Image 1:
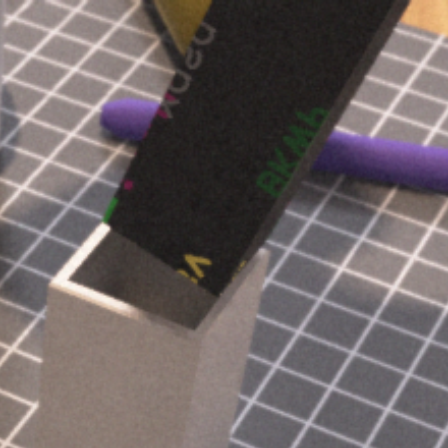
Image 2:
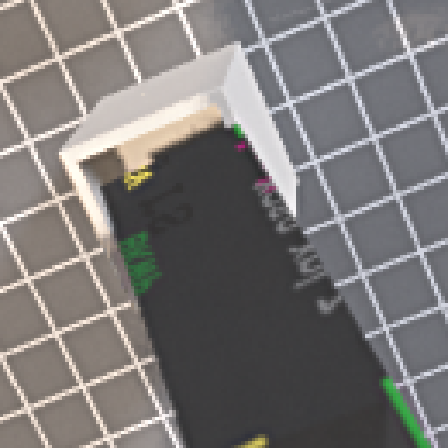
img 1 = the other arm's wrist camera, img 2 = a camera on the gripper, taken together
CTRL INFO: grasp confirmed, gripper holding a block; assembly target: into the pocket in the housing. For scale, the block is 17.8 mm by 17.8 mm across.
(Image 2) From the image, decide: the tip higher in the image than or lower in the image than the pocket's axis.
lower
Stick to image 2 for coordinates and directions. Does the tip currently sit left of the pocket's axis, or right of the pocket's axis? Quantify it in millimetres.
3 mm right
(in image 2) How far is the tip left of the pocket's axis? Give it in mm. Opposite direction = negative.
-3
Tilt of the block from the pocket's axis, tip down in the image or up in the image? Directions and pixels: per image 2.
up
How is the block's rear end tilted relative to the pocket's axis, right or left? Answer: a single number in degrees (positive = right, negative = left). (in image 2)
14
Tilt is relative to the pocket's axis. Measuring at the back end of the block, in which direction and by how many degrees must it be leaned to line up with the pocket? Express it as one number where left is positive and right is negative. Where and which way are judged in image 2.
+14°
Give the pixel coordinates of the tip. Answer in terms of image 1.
(185, 231)
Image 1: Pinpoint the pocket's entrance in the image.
(161, 265)
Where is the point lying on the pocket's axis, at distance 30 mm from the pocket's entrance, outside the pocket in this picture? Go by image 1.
(191, 66)
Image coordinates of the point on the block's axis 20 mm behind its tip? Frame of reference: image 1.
(255, 106)
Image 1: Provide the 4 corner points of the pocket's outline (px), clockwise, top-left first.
(129, 205), (253, 251), (195, 330), (66, 280)
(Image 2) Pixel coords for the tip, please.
(198, 216)
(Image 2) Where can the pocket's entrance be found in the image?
(177, 201)
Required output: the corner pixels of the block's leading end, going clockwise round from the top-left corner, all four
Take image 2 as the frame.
(99, 186), (237, 121), (292, 244), (161, 306)
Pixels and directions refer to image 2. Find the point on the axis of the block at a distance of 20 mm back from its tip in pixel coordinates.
(232, 289)
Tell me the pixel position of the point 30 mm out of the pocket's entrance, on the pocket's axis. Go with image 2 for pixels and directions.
(152, 270)
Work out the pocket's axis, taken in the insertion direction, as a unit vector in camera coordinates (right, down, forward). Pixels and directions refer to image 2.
[-0.02, -0.33, 0.94]
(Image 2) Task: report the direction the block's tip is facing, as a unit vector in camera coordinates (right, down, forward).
[-0.27, -0.47, 0.84]
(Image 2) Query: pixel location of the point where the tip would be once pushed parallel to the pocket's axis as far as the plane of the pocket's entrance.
(201, 207)
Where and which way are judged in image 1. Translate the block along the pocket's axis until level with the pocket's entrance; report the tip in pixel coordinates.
(180, 260)
